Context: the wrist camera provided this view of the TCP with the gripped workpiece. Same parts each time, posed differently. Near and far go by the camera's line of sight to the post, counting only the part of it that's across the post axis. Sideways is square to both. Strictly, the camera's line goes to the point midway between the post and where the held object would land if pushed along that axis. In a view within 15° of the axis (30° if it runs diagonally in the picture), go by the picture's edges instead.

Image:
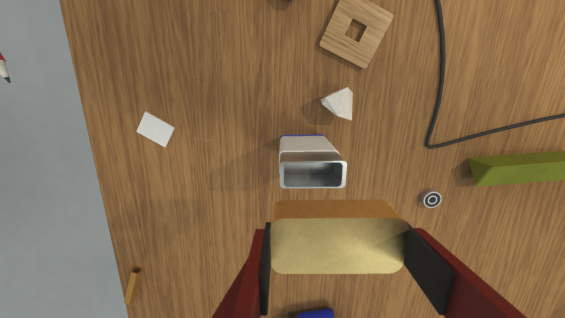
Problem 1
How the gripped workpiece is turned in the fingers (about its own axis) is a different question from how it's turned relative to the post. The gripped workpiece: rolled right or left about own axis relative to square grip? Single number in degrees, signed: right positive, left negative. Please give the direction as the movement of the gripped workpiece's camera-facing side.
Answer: 0

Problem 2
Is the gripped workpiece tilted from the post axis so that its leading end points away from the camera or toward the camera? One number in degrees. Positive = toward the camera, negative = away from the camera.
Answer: 0
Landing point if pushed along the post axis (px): x=312, y=174
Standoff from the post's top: 59.4 mm

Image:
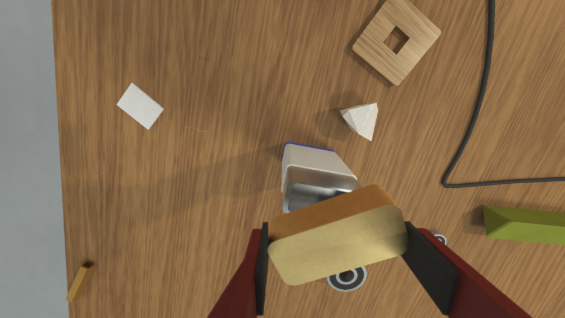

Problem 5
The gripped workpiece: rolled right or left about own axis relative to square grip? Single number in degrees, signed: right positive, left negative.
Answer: -21

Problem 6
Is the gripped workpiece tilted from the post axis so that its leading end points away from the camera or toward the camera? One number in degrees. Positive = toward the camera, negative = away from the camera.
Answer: 6
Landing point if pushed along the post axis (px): x=320, y=195
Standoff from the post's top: 26.4 mm
